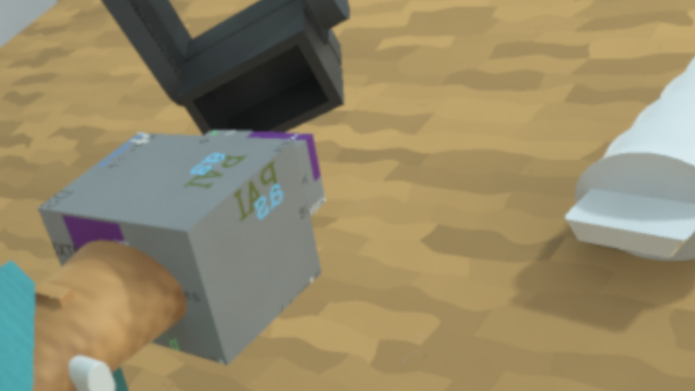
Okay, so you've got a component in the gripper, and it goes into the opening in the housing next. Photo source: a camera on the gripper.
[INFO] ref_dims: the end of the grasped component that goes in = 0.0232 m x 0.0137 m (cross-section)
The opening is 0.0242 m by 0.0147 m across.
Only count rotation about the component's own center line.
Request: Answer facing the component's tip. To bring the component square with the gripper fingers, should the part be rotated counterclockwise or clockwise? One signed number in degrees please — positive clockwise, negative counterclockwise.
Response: +6
